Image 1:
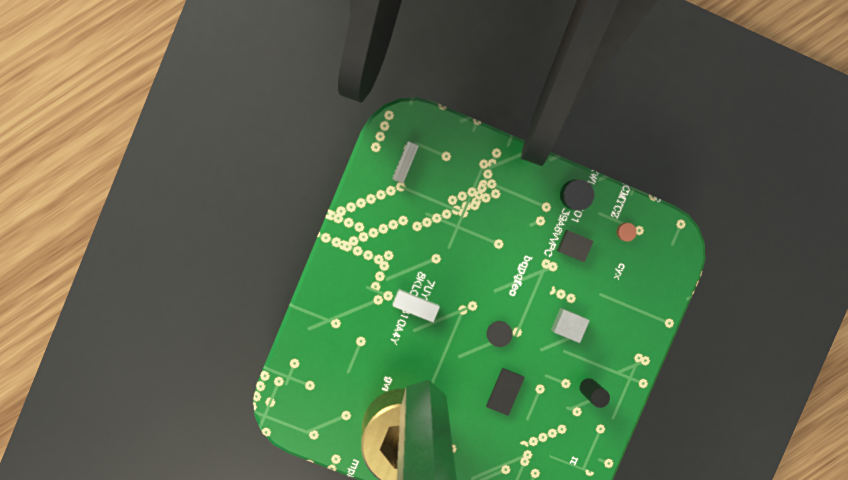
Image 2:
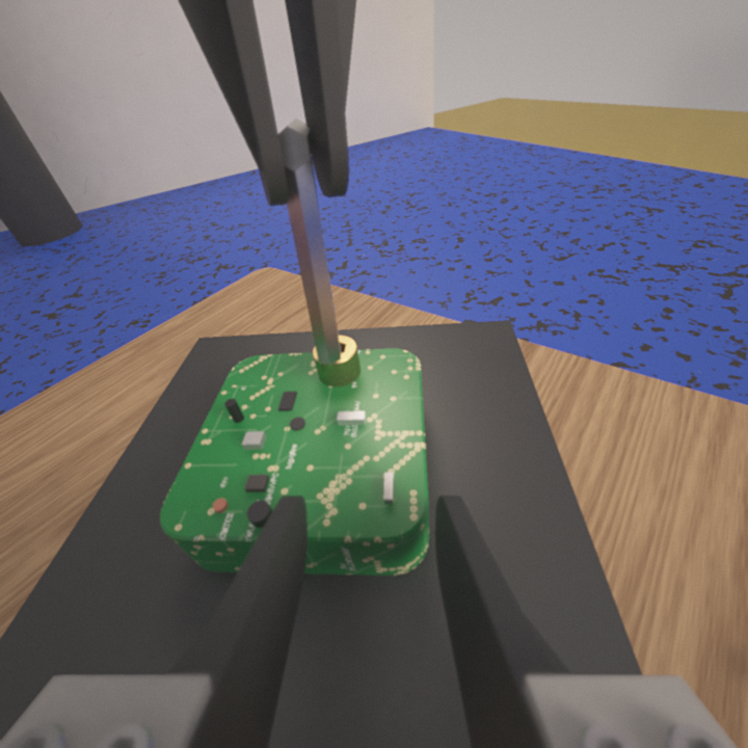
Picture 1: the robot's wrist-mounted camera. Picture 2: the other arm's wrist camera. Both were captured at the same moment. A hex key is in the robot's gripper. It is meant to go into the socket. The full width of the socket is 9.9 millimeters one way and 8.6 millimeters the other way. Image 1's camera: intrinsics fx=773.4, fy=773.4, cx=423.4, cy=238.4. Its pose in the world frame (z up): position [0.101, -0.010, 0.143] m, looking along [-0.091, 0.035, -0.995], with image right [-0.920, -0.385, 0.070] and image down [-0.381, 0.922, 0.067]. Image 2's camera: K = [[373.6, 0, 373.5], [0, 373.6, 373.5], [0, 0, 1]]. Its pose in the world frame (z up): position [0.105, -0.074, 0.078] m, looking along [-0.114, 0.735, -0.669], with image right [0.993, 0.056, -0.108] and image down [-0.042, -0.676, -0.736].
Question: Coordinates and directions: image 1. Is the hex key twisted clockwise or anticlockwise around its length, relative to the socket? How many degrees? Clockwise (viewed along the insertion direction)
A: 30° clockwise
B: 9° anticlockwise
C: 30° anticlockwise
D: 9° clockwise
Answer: B

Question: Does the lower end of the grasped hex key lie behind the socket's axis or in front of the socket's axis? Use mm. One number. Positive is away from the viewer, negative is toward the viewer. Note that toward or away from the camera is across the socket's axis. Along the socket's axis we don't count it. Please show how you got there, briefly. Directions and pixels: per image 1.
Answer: Image 1: tip at [423, 401], socket at [404, 446]
Image 2: tip at [330, 358], socket at [334, 348]
Let g be the gap along the axis, d the offset away from image 1's camera, and s the offset to the right in image 1
s ≈ 5.3 mm
In image 1 it looks -7.7 mm out along the axis: 0.33 g + 0.94 d - 0.05 s = -7.7
In image 2 it looks -2.9 mm out along the axis: 0.8 g + 0.57 d - 0.18 s = -2.9
Solving: g = 4.3 mm, d = -9.4 mm
Final answer: -9.4

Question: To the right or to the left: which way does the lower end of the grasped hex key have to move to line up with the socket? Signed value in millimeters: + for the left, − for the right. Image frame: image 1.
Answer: 5.3

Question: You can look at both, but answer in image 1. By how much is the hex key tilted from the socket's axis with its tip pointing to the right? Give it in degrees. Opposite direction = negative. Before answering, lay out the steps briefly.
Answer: Tip at [423, 401]
30 mm back along its center line: [425, 466]
If it were straight, that would be at [437, 455]
The difference has a component of 13.5 px to the left
At about 6.55 px/mm, that's 13.5 / 6.55 = 2.1 mm
Its tail end leans asin(2.1 / 30) = 4° that way, so its tip points to the right
Final answer: 4

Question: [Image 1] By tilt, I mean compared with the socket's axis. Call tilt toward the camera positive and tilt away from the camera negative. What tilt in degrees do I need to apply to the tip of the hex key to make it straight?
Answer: -3°
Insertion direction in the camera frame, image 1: [-0.07, -0.07, 1.00]
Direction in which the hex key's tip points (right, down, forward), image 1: [-0.01, -0.12, 0.99]
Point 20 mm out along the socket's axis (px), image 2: [323, 302]
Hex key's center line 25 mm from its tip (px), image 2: [318, 291]
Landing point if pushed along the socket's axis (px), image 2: [332, 367]
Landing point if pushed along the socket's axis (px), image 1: [421, 395]

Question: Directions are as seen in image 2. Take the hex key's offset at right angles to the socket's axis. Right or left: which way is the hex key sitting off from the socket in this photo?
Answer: left

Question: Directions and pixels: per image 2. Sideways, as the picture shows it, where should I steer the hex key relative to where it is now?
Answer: Further right
